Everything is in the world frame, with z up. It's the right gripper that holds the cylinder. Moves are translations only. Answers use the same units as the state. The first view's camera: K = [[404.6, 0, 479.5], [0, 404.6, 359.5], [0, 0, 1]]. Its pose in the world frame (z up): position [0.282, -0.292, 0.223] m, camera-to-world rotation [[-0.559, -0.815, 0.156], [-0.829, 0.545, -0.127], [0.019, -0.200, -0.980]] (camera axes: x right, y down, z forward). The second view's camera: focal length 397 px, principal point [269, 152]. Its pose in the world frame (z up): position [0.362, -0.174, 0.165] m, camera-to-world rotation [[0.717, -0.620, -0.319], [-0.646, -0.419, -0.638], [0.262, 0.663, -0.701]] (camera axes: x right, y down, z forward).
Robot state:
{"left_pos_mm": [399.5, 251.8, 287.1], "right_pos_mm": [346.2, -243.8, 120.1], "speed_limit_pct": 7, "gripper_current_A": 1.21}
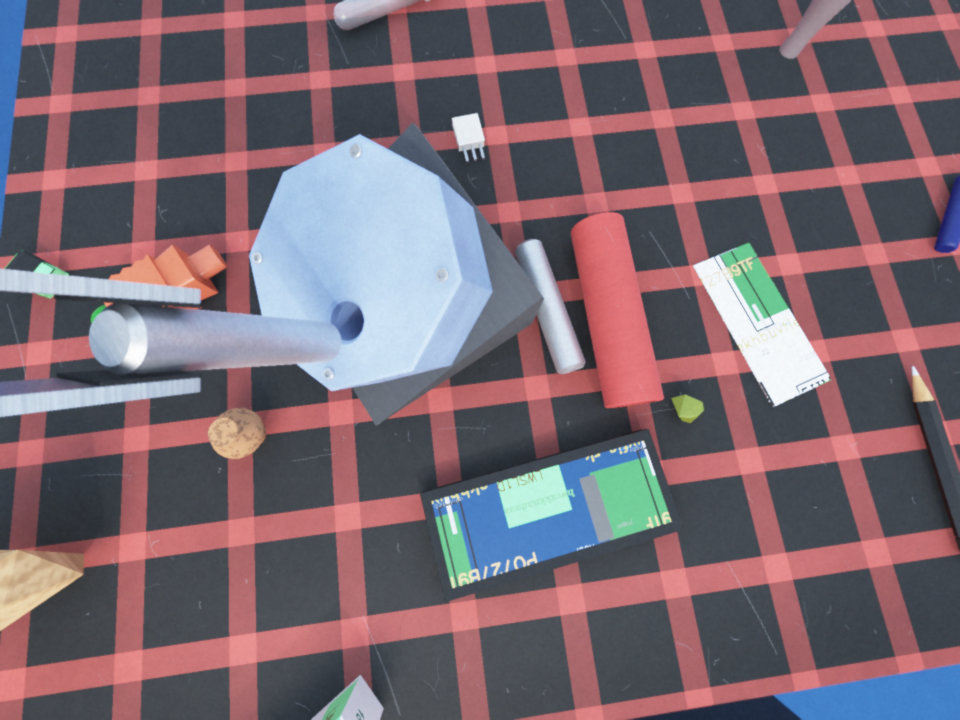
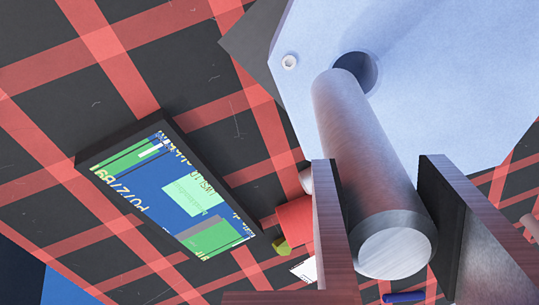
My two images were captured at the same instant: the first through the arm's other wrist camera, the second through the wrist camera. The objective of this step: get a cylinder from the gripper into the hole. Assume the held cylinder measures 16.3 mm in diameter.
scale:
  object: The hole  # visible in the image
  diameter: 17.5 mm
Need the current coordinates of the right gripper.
[346.2, -243.8, 120.1]
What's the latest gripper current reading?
1.21 A
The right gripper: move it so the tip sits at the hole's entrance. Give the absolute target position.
[353.7, -253.5, 111.2]
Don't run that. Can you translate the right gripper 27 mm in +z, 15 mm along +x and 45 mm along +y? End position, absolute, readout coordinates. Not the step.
[361.2, -198.8, 147.1]
